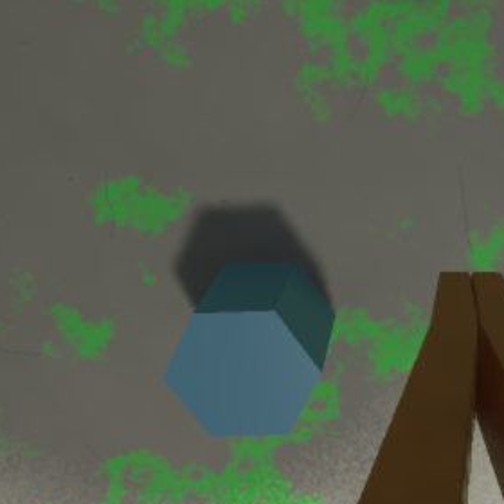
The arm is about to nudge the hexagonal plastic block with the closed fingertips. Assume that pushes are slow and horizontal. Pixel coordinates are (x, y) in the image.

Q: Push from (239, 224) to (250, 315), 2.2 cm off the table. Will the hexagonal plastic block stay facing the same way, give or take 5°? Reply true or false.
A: true
